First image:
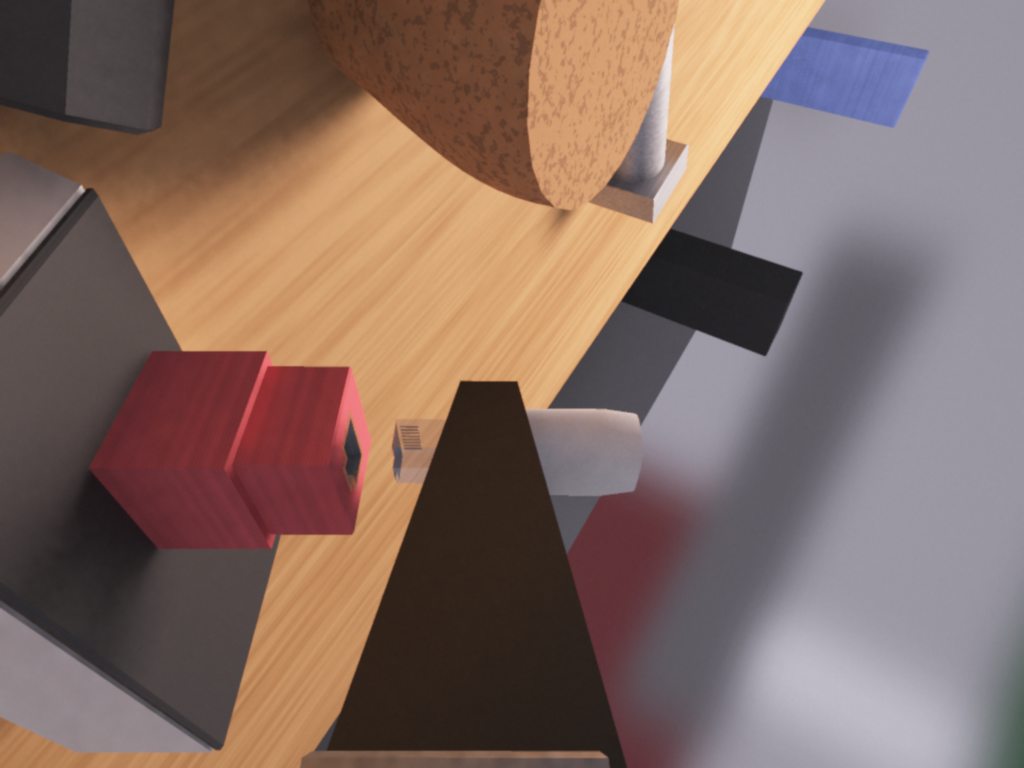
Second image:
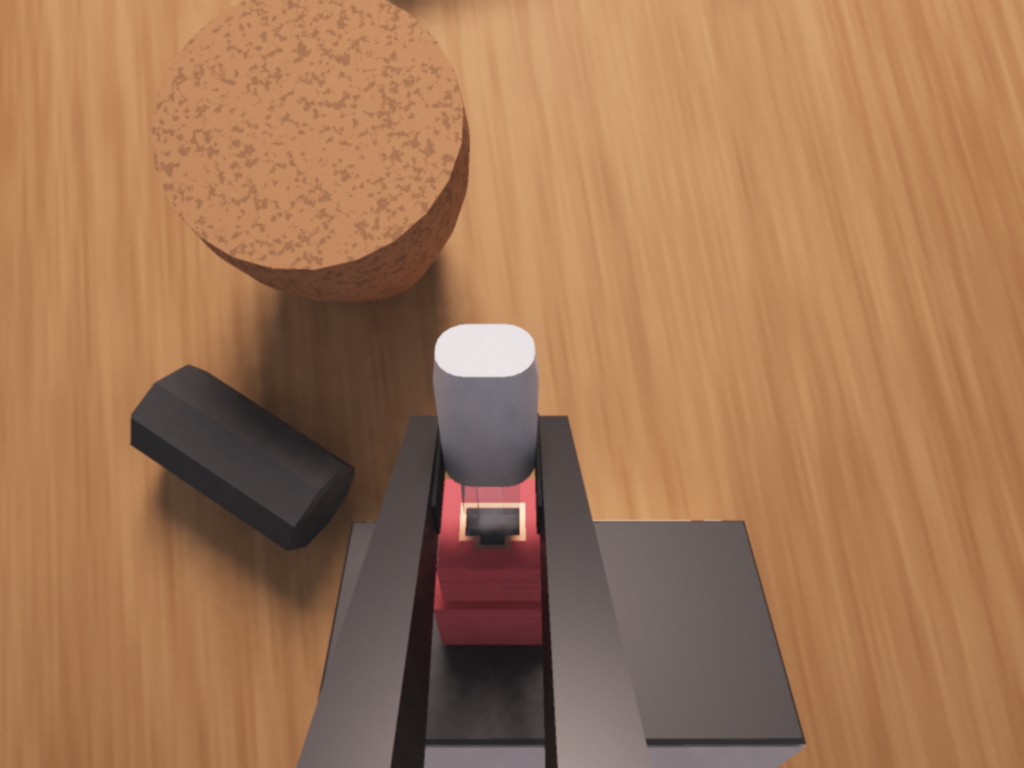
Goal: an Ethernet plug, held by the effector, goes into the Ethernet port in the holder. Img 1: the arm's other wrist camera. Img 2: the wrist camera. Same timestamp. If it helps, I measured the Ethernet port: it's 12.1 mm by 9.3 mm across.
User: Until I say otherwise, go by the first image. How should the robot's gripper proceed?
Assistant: It's lined up and straight, so slide it straight in.
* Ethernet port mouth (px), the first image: (353, 451)
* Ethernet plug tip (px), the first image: (397, 451)
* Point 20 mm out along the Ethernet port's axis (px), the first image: (457, 451)
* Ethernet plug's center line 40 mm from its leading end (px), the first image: (606, 452)
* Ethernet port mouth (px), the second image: (492, 521)
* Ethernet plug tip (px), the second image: (491, 501)
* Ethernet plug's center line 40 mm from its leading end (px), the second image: (486, 372)
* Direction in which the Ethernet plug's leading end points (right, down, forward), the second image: [0.00, 0.67, 0.74]
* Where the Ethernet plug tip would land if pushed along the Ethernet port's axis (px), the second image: (492, 521)
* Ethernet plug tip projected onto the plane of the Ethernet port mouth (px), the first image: (353, 451)
